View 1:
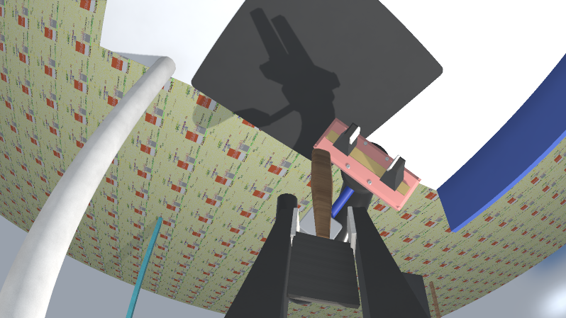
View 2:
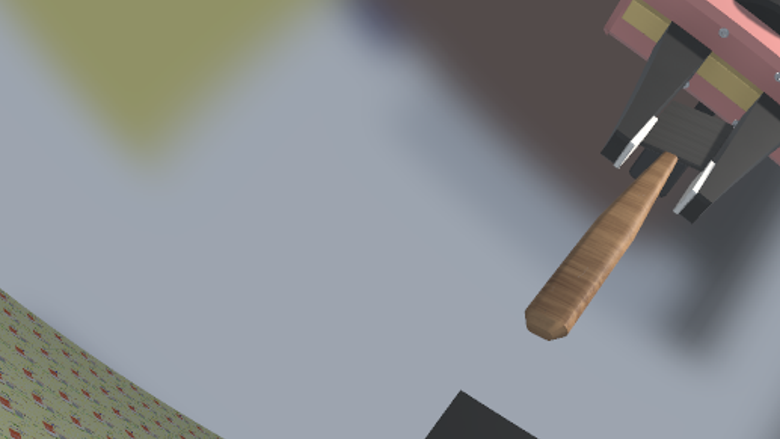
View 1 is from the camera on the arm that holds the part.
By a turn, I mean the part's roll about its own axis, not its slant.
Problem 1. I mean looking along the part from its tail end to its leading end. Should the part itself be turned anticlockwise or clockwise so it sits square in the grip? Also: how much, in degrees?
anticlockwise, 18 deg
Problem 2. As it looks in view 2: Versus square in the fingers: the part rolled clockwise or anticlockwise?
anticlockwise
